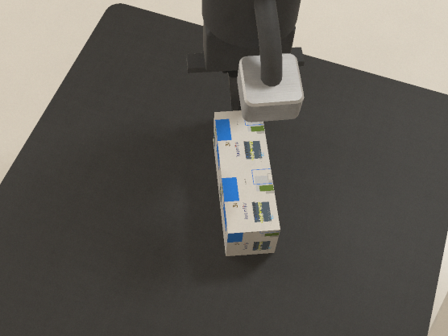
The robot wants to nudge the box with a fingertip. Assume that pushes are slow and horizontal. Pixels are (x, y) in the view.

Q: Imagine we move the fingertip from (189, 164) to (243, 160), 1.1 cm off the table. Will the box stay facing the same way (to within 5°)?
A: No.
